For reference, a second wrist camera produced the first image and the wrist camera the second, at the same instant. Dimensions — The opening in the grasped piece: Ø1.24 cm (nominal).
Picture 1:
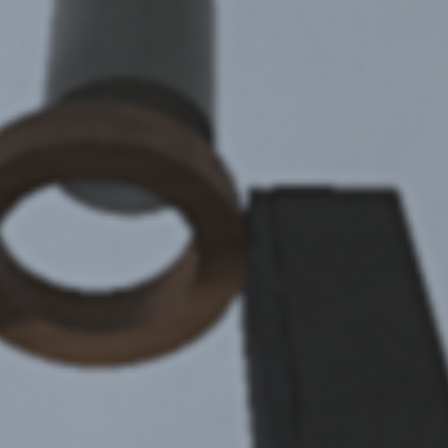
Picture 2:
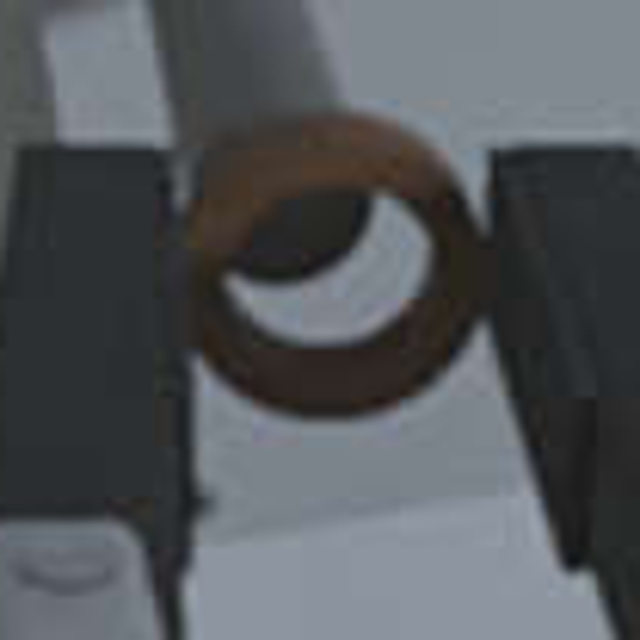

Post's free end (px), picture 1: [126, 148]
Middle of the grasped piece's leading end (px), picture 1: [94, 215]
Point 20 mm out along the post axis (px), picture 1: [116, 366]
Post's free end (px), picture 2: [281, 200]
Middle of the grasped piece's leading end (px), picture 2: [325, 249]
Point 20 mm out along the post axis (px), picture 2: [324, 351]
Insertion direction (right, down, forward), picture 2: [-0.04, -0.27, 0.96]
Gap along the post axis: 6.9 mm
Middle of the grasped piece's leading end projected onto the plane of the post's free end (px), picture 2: [310, 201]
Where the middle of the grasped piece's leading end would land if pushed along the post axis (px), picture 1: [99, 146]
